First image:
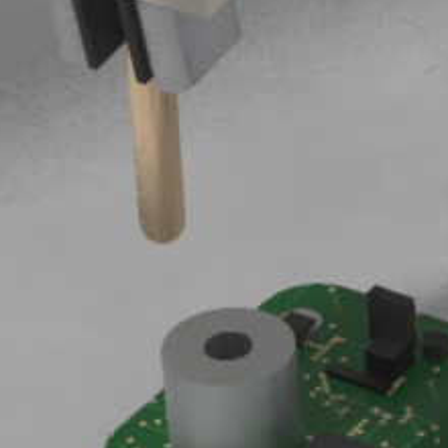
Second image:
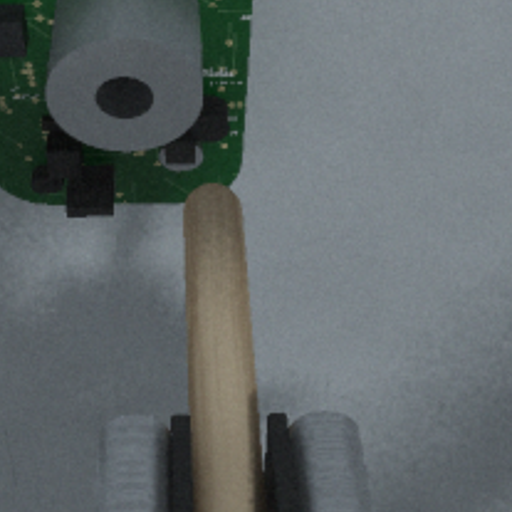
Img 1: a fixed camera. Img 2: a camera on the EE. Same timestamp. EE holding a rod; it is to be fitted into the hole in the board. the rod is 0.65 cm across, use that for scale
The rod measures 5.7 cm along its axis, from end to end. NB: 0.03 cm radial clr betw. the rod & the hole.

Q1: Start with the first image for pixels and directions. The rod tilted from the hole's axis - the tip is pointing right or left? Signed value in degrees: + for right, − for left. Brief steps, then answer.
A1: Tip at (163, 240)
20 mm back along its center line: (154, 116)
If it were straight, that would be at (152, 119)
The difference has a component of 2.6 px right
At about 7.29 px/mm, that's 2.6 / 7.29 = 0.4 mm
Its tail end leans asin(0.4 / 20) = 1° that way, so its tip points left
Answer: -1

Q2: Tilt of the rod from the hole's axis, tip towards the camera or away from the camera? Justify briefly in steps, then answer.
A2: If it were straight, the rod would be seen about 57° from end-on
It's seen about 58° from end-on
Its tail end leans 58 - 57 = 1° away from the camera, so its tip points towards the camera
Answer: towards

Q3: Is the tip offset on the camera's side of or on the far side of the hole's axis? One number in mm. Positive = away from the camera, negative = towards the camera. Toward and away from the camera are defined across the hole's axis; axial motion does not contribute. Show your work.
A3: The first image: tip at (163, 240), hole at (228, 346)
The second image: tip at (211, 190), hole at (124, 98)
Let g be the gap along the axis, d the offset away from the first image's camera, and s the offset to the right in the first image
s ≈ -7.7 mm
In the first image it looks 15.7 mm out along the axis: 0.81 g + 0.58 d + 0.01 s = 15.7
In the second image it looks 9.9 mm across the axis (right is positive): 0.69 d - 0.73 s = 9.9
Solving: g = 15.0 mm, d = 6.2 mm
Answer: 6.2
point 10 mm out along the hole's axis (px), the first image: (223, 288)
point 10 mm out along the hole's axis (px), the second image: (122, 159)
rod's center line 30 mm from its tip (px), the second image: (226, 452)
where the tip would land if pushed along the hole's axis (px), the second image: (206, 97)
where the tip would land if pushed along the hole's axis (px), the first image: (171, 326)

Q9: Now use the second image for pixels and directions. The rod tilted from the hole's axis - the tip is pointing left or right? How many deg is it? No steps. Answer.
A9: 0°
